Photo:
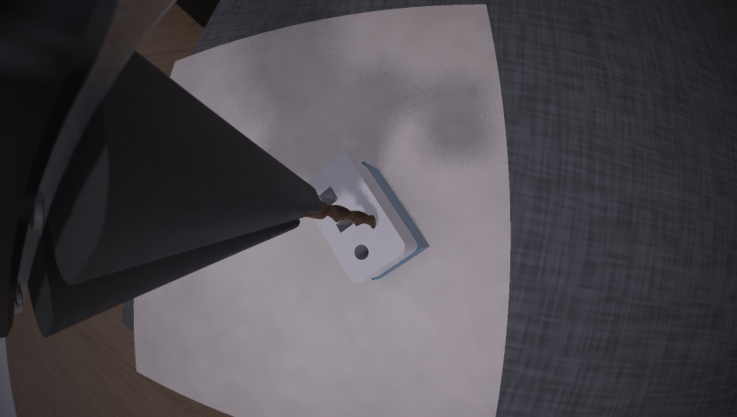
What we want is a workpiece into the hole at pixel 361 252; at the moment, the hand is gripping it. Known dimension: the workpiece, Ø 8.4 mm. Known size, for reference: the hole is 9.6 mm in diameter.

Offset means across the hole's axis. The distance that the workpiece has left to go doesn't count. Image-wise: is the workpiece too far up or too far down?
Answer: Too far up
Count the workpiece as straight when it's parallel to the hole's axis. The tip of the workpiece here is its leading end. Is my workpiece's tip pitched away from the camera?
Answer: No.
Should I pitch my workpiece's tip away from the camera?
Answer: Yes.
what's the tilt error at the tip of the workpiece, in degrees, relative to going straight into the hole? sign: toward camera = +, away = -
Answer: +3.8°
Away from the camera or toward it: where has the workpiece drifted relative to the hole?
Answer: Toward it
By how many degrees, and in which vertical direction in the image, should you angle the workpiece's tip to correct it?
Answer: 3.1° up
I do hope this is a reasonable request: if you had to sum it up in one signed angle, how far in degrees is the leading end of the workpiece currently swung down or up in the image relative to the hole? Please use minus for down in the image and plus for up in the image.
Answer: -3.1°
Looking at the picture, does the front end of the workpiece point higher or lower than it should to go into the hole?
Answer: lower
